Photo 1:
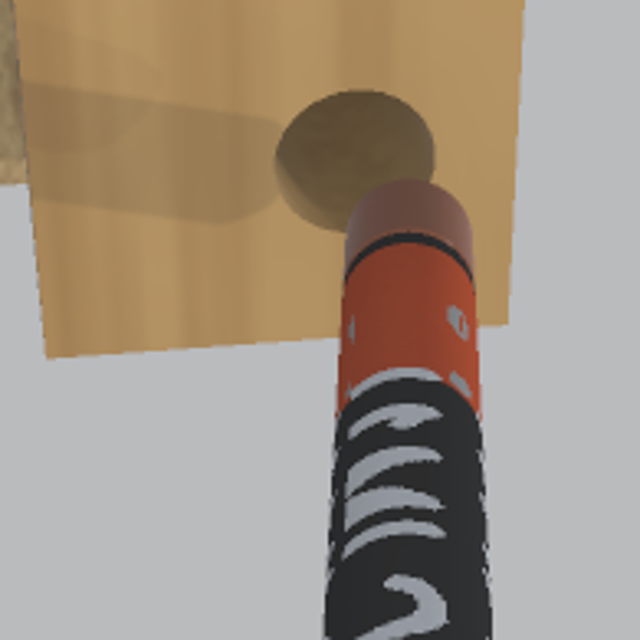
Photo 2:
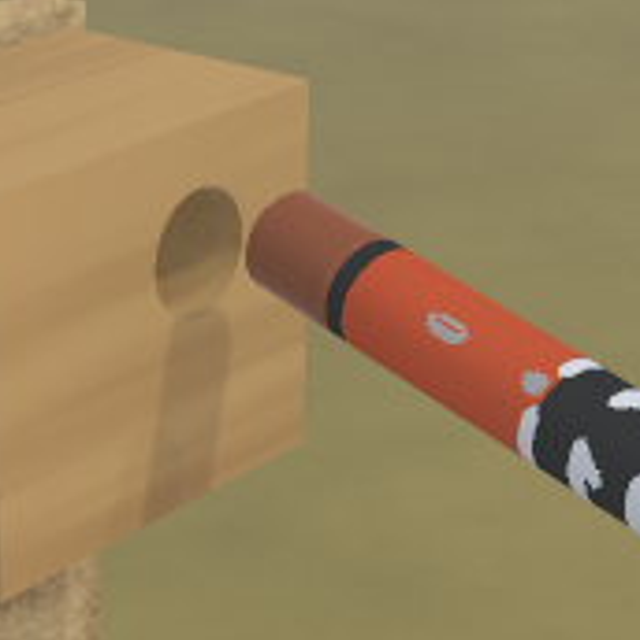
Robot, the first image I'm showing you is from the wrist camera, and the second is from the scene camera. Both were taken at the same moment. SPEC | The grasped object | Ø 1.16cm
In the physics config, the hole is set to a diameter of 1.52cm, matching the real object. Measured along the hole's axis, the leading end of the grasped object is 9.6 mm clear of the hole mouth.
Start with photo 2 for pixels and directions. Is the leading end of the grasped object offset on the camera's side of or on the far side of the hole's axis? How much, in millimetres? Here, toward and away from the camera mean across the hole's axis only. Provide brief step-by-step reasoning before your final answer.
Photo 2: leading end at [280, 235], hole at [199, 253]
Photo 1: leading end at [409, 235], hole at [355, 162]
Let g be the gap along the axis, d the offset away from photo 2's camera, and s the offset downward in photo 2
s ≈ -4.2 mm
In photo 2 it looks 7.9 mm out along the axis: 0.8 g + 0.6 d + 0.01 s = 7.9
In photo 1 it looks 3.0 mm across the axis (right is positive): -0.62 d - 0.78 s = 3.0
Solving: g = 9.6 mm, d = 0.4 mm
Answer: Far side, 0.4 mm
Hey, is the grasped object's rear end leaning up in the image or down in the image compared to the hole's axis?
Down
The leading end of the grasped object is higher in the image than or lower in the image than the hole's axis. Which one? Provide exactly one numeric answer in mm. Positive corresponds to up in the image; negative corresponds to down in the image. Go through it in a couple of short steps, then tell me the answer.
Leading end at [280, 235], hole at [199, 253]
Gap along the axis ≈ 9.6 mm
Pushed straight in, it lands at [211, 217]
Its miss has a component of 37.8 px up in the image
Scale that way ≈ 9.04 px/mm
Offset = 37.8 / 9.04 = 4.2 mm
Answer: +4.2
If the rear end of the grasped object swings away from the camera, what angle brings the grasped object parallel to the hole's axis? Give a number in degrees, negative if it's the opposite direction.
+7
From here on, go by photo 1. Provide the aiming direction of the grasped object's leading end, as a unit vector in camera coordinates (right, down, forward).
[-0.01, -0.52, 0.85]
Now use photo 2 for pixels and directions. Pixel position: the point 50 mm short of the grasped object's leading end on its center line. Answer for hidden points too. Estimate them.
[621, 449]
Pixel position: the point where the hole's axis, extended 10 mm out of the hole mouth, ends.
[271, 273]
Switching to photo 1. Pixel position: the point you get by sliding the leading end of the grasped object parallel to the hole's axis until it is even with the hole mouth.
[393, 179]
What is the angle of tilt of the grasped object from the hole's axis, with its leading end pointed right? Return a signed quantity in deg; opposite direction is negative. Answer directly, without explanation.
+6
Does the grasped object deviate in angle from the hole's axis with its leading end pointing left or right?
Right
